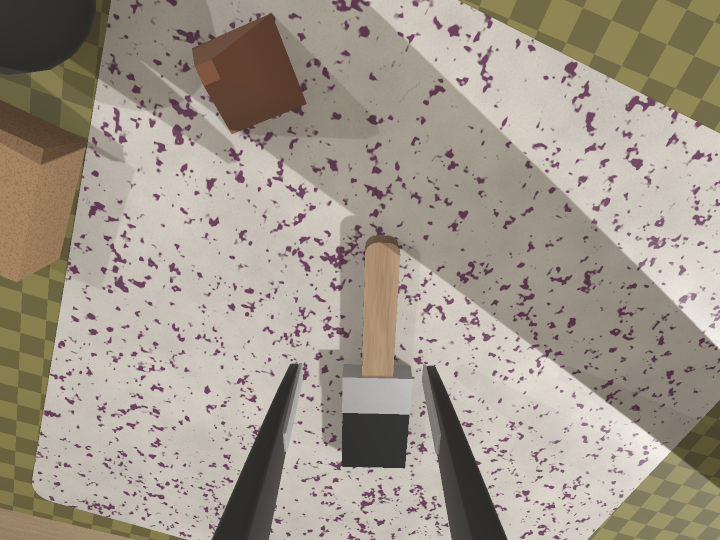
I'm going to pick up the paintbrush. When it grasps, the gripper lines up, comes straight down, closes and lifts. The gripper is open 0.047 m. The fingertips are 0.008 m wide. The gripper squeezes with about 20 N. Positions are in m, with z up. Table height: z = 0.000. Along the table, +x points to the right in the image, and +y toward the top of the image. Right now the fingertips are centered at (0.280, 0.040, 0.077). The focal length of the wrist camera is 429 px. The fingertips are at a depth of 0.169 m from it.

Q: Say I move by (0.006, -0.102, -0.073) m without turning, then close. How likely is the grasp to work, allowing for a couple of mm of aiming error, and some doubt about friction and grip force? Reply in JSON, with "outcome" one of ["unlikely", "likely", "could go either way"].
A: {"outcome": "could go either way"}

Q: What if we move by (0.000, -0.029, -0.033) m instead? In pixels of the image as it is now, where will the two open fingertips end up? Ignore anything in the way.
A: (315, 378) and (410, 379)

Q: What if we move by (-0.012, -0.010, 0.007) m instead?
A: (272, 402) and (393, 404)

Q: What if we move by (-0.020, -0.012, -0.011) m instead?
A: (261, 378) and (370, 380)

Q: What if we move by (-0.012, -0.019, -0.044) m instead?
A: (293, 348) and (386, 349)

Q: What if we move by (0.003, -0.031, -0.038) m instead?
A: (321, 375) and (414, 376)

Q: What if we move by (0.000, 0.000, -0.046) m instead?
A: (315, 314) and (411, 315)

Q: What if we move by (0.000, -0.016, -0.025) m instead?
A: (311, 366) and (413, 368)

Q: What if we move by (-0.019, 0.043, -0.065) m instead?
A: (276, 219) and (371, 220)
